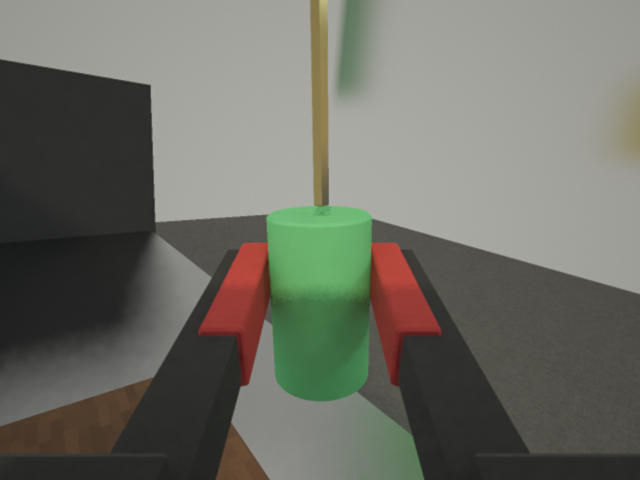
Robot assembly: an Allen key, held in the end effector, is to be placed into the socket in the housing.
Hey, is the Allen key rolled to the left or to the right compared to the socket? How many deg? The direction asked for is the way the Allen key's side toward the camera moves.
Unclear from this view: probably between 10° left and 17° right. I'd look again from closer, or from another side.

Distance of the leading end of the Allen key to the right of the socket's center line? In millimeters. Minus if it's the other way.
0

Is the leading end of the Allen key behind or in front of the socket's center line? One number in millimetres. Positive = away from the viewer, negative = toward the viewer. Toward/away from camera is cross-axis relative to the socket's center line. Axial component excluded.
0

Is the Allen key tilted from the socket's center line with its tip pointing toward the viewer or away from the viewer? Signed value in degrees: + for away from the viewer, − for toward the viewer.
0
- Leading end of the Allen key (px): (321, 205)
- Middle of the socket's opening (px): (321, 214)
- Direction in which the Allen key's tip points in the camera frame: [0.01, 0.97, 0.25]
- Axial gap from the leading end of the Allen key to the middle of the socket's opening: 2 mm
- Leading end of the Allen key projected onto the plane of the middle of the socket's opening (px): (321, 214)
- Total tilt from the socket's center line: 0°
